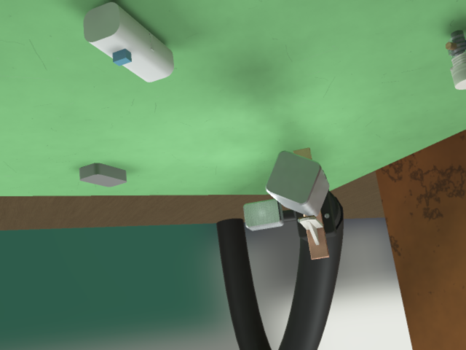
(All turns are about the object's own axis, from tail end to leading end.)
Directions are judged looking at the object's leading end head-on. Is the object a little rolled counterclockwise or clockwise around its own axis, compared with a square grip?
clockwise
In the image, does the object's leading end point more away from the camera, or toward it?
toward
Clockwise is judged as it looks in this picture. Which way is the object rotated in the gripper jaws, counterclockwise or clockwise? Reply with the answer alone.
clockwise
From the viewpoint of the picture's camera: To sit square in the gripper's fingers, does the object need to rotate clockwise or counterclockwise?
counterclockwise
